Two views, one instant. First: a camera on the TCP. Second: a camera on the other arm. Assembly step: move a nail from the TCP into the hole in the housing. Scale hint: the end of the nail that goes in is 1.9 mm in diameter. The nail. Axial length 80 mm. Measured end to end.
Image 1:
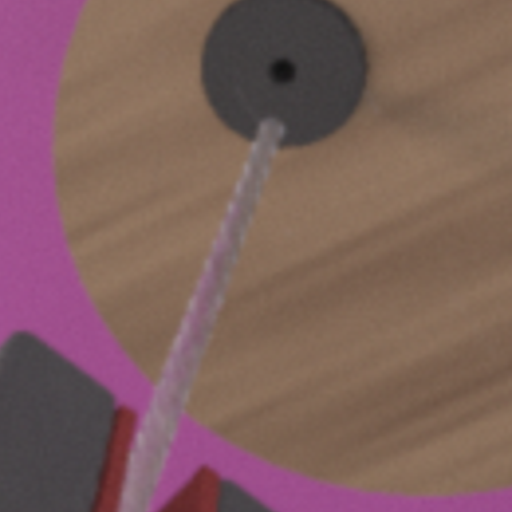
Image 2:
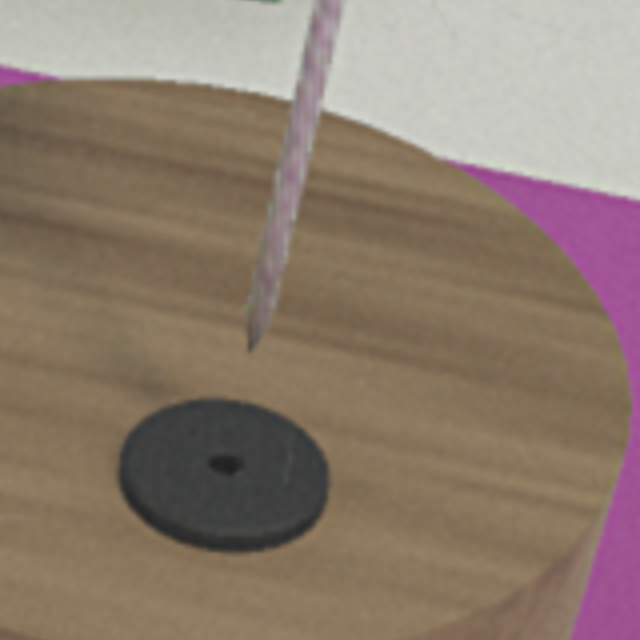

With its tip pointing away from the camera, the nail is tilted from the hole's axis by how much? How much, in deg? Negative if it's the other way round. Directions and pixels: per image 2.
3.2

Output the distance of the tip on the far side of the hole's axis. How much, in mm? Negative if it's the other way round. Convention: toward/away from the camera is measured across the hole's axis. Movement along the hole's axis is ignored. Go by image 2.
0.5

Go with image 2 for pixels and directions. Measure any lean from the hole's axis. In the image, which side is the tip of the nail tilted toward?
Left

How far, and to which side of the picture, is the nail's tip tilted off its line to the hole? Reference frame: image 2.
2.5° to the left

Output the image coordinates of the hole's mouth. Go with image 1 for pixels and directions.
[283, 72]

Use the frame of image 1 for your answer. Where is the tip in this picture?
[276, 117]

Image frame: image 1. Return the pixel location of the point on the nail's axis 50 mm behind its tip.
[163, 415]

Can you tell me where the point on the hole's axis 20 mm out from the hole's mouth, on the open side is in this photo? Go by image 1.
[268, 157]

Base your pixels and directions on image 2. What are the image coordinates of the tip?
[250, 351]

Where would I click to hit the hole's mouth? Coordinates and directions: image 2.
[226, 462]

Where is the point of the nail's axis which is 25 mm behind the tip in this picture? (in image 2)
[319, 47]

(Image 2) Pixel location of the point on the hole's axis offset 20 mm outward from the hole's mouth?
[264, 229]

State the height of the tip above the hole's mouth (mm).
9.6 mm

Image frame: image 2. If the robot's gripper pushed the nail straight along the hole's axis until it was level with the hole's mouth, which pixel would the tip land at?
[233, 458]

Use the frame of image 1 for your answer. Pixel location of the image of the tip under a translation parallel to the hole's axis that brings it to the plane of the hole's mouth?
[282, 79]
